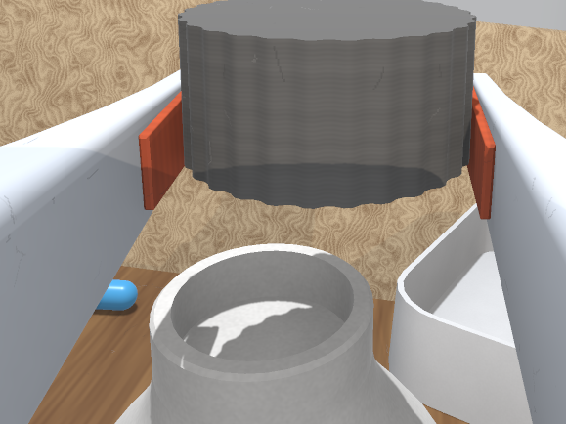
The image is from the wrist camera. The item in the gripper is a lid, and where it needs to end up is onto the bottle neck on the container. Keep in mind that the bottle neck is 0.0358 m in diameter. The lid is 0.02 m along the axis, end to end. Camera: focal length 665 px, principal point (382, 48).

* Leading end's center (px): (329, 147)
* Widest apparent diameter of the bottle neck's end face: 215 px
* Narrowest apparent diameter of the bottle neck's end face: 128 px
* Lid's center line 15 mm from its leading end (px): (329, 49)
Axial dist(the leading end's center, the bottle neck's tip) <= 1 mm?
No
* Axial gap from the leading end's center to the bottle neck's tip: 27.7 mm
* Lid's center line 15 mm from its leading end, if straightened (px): (329, 50)
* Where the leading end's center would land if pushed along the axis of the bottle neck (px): (328, 308)
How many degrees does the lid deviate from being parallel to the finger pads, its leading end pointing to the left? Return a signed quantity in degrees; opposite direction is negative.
0
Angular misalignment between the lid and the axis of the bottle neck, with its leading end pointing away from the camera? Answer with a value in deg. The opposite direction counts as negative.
-2
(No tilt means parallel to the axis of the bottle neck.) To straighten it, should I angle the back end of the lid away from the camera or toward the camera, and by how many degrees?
Toward the camera, 2 degrees
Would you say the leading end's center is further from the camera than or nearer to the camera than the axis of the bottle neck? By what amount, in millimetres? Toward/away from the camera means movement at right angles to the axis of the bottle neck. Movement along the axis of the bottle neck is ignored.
Nearer, 3.6 mm
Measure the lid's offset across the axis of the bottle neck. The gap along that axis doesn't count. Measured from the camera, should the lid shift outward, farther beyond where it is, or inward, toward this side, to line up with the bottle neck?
Outward
